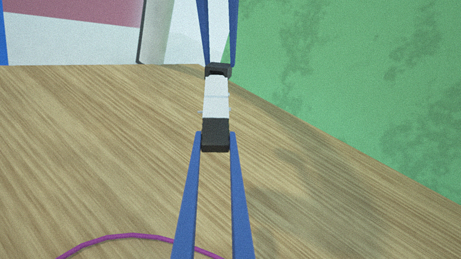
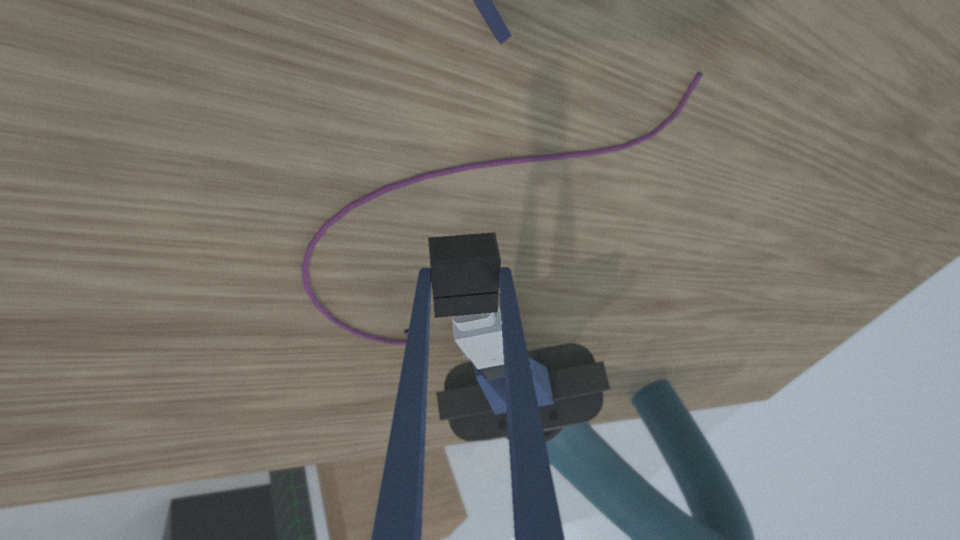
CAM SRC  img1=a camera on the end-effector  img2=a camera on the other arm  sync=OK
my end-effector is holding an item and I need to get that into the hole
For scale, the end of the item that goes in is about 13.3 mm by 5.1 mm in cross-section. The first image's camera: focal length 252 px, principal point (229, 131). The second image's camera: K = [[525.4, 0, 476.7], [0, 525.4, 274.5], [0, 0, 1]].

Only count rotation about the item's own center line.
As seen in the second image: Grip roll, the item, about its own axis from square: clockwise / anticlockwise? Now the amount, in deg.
0 deg
